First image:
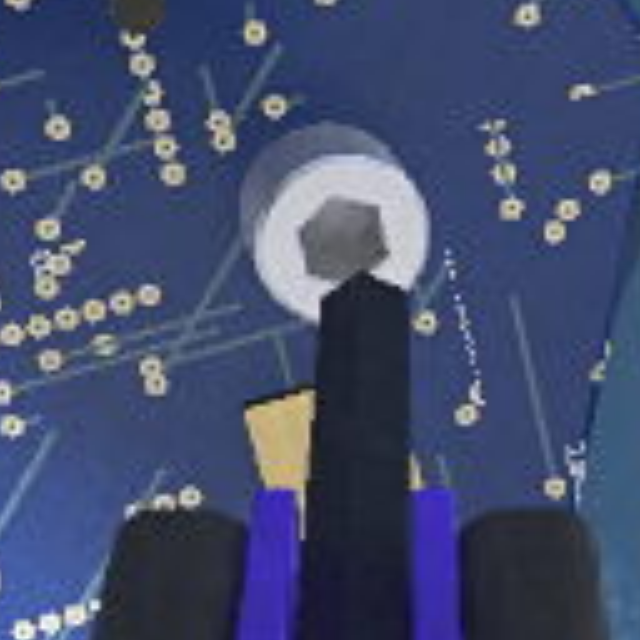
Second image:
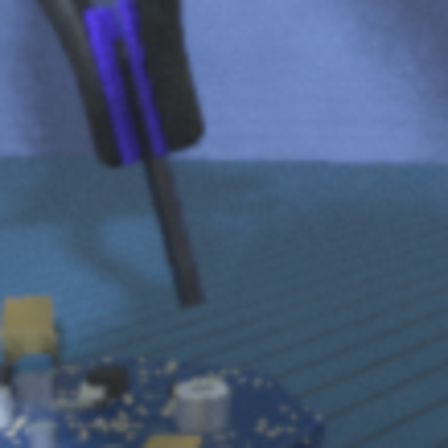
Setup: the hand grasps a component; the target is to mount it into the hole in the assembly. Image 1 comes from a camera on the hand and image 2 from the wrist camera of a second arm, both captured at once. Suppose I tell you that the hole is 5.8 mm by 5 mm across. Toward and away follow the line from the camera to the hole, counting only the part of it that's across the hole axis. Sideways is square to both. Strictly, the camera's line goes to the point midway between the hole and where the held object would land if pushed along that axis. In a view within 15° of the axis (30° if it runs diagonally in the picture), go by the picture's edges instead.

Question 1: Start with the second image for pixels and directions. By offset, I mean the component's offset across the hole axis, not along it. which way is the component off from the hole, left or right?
left

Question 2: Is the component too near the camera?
No

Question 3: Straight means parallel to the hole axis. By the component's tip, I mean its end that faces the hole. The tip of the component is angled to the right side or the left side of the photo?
It is angled to the right side.

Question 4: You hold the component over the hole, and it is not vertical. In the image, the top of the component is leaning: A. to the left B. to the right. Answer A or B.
A

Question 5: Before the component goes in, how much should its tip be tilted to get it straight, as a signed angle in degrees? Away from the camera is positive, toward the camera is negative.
+2°

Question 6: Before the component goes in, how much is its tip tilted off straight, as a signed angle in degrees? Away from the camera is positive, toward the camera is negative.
-2°
